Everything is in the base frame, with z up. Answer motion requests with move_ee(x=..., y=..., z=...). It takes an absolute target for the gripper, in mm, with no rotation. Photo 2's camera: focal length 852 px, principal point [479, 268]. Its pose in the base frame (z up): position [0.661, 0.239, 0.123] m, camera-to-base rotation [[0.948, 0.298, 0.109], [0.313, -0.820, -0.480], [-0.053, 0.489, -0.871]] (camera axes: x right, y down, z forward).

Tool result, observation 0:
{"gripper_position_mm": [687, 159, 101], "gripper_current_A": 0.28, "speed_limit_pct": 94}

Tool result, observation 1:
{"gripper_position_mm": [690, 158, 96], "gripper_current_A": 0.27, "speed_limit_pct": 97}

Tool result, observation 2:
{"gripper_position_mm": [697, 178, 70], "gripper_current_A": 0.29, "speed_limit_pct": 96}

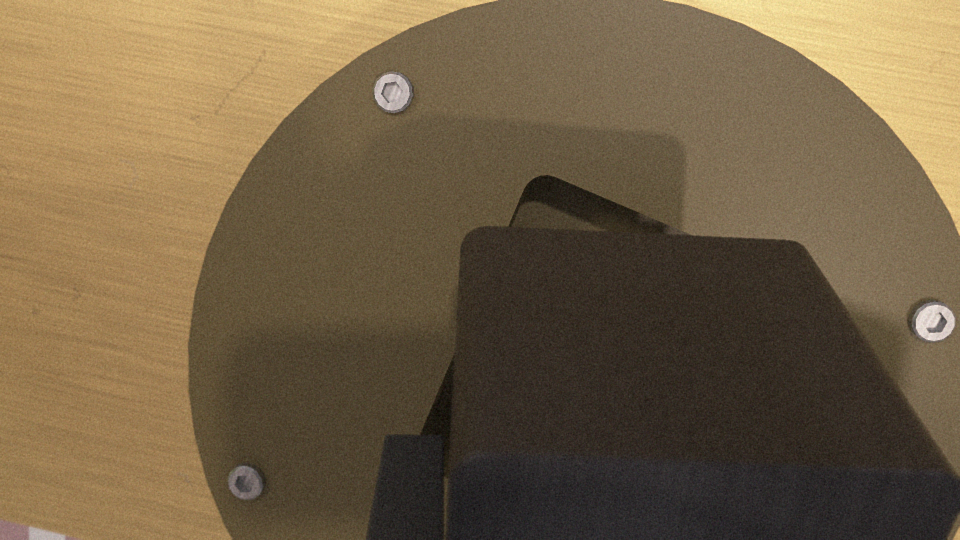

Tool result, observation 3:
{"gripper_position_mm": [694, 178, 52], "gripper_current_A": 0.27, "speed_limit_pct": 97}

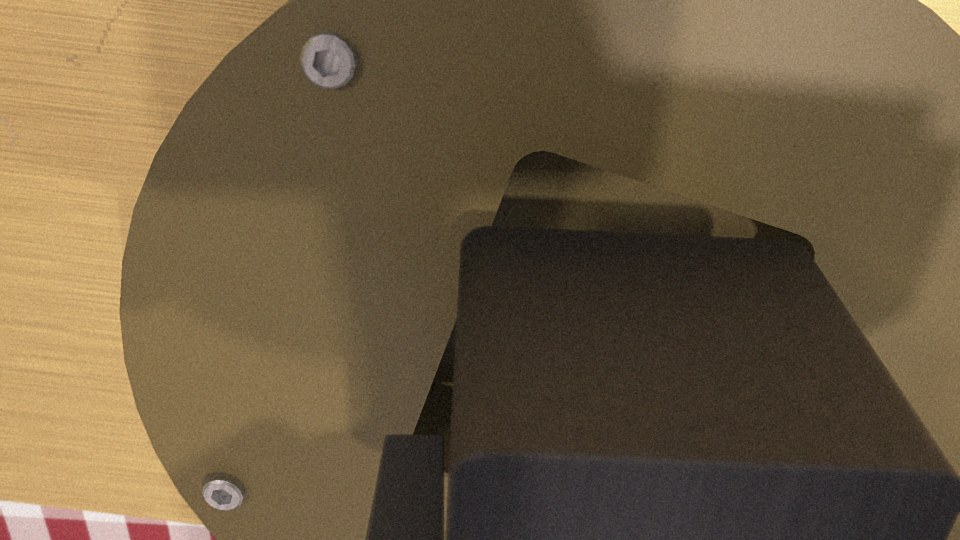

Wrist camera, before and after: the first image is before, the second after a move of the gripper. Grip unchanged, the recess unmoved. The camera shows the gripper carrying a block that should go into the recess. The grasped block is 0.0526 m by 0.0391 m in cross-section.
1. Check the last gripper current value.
0.27 A

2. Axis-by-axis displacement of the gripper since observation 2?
[-3, 0, -18]

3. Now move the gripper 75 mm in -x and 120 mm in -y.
move_ee(x=619, y=58, z=52)

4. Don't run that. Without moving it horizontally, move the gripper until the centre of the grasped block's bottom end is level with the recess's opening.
move_ee(x=694, y=178, z=39)
